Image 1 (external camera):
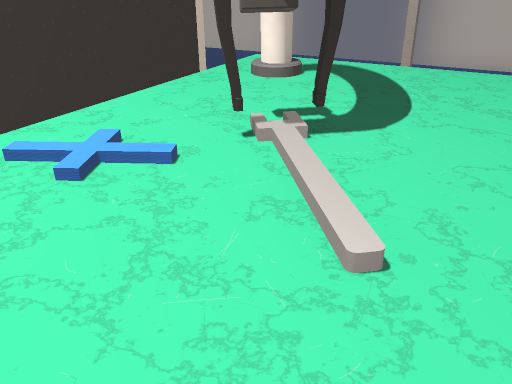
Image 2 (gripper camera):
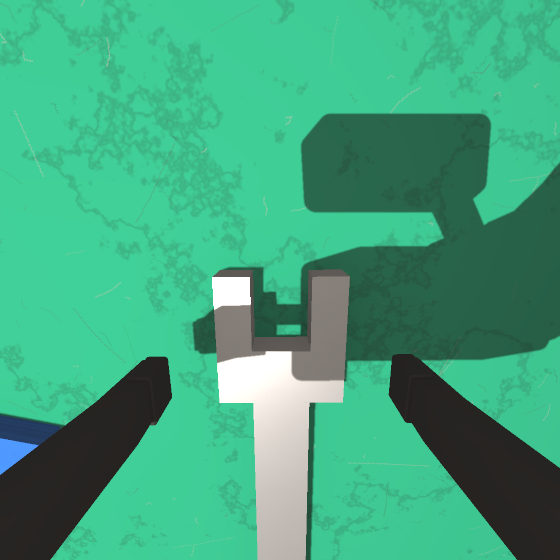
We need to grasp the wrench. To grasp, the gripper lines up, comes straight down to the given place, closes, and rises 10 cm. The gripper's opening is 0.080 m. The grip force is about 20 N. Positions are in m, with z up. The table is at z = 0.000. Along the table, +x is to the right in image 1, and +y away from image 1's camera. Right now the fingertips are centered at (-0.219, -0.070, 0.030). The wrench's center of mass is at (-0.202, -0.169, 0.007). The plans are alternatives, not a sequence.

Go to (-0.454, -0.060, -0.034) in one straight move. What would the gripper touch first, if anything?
The wrench

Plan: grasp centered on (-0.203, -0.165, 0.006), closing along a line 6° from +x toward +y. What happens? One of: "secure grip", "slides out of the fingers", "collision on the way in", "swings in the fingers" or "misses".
secure grip

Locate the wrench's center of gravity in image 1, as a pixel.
(301, 160)

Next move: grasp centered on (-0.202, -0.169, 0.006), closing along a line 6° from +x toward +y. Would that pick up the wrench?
Yes

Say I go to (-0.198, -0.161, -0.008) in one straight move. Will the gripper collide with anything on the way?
Yes.

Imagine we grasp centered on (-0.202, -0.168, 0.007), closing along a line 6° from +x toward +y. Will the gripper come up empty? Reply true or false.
false

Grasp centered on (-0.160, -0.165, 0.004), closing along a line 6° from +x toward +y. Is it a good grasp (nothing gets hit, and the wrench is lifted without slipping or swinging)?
No.

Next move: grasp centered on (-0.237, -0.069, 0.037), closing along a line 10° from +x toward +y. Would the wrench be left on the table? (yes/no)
yes

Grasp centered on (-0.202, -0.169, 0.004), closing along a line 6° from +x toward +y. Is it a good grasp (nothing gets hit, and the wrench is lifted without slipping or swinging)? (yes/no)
yes

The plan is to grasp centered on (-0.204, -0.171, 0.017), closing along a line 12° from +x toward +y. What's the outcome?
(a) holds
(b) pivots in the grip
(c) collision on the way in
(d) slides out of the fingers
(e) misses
e

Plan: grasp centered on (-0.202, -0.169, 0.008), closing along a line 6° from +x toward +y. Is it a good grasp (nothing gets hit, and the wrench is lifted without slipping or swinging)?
Yes.
